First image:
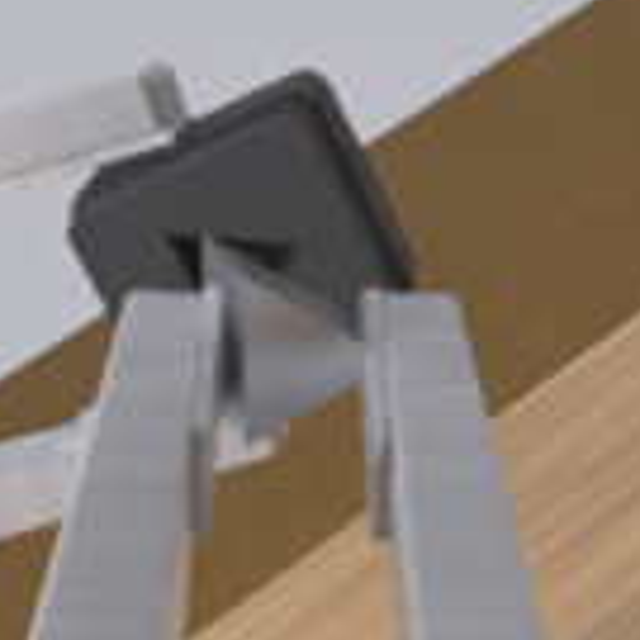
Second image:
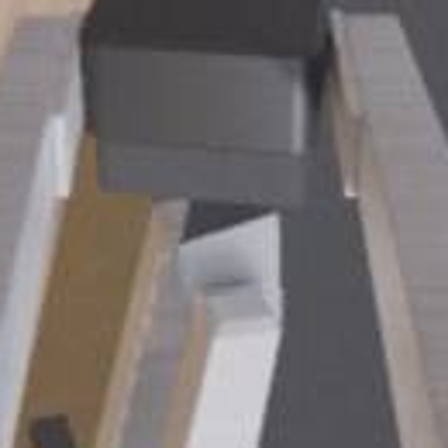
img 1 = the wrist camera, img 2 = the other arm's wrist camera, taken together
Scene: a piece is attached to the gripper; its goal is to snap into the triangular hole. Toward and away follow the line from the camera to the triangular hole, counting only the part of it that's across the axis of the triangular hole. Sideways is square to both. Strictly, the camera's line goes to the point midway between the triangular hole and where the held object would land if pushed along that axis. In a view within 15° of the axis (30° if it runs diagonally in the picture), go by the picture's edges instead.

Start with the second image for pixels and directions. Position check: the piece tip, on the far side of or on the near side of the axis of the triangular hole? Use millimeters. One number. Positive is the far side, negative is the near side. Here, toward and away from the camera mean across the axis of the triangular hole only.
3
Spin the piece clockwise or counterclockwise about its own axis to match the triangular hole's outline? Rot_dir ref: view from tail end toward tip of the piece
Counterclockwise
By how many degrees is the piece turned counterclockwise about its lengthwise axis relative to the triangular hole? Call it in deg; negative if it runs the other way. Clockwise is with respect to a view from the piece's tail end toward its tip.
-27.3
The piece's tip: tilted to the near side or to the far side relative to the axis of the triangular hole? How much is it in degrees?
16.2° to the near side
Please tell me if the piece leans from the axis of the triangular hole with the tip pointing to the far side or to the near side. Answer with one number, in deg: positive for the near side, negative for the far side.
16.2
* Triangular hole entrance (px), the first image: (233, 278)
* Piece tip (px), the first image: (245, 306)
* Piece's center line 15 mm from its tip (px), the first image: (268, 332)
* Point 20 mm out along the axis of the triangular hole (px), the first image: (210, 334)
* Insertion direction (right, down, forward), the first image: [0.04, -0.30, 0.95]
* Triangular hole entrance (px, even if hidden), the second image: (214, 134)
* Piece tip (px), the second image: (218, 206)
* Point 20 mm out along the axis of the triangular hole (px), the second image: (215, 247)
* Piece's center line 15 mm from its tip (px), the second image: (223, 264)
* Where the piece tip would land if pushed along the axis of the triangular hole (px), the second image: (217, 121)
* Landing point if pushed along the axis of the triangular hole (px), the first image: (259, 266)
